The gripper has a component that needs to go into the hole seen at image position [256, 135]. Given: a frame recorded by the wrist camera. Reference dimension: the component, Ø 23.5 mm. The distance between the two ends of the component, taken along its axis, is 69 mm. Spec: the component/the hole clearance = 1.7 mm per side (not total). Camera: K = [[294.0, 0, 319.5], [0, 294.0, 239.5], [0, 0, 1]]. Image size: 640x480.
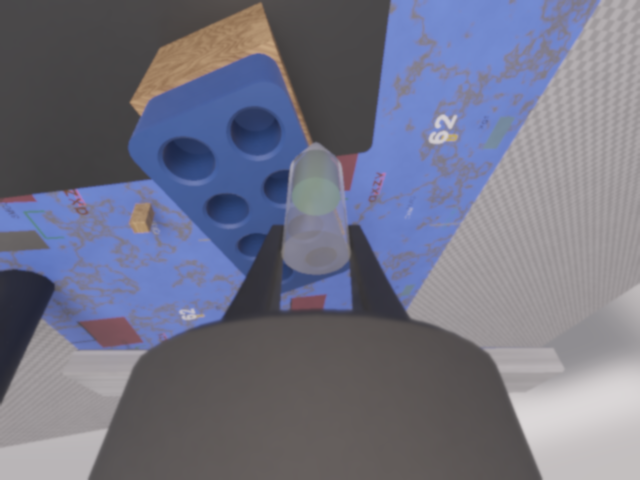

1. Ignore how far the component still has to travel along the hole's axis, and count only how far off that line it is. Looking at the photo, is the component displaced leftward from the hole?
No
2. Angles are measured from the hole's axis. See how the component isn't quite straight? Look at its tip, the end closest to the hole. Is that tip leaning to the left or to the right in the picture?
Right
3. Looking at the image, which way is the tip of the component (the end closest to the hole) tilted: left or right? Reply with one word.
right
